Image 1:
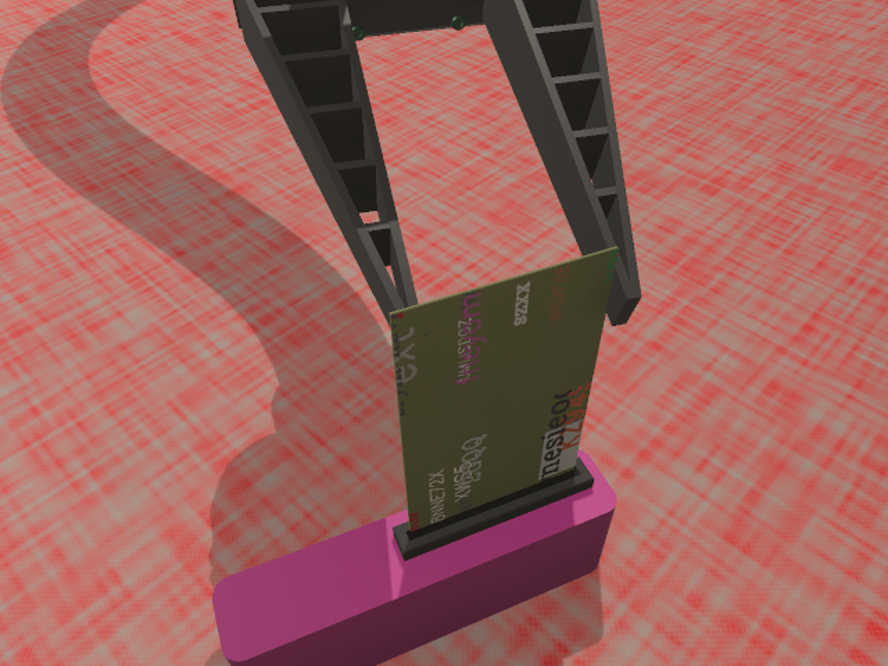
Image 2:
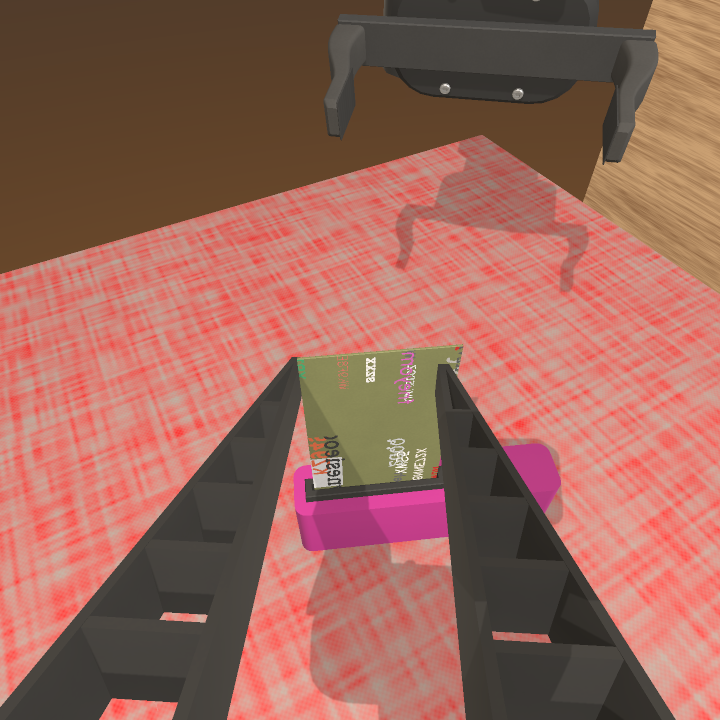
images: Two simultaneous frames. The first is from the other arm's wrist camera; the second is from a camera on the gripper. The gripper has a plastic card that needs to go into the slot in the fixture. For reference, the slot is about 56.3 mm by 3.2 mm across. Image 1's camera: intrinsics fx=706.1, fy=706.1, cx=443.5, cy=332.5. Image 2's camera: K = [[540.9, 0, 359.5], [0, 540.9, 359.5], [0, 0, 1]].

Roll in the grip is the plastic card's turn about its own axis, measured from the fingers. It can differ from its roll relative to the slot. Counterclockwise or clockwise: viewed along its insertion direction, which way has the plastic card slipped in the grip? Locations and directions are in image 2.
It has slipped counterclockwise in the grip.
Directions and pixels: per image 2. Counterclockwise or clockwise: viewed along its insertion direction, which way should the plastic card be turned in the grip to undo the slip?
It should be turned clockwise in the grip.
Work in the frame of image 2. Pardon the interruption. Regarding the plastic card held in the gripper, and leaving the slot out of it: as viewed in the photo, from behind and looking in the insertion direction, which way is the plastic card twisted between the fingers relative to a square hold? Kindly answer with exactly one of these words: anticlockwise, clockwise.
anticlockwise
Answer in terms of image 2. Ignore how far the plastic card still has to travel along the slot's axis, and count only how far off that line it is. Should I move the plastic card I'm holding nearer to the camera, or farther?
I should move it farther.
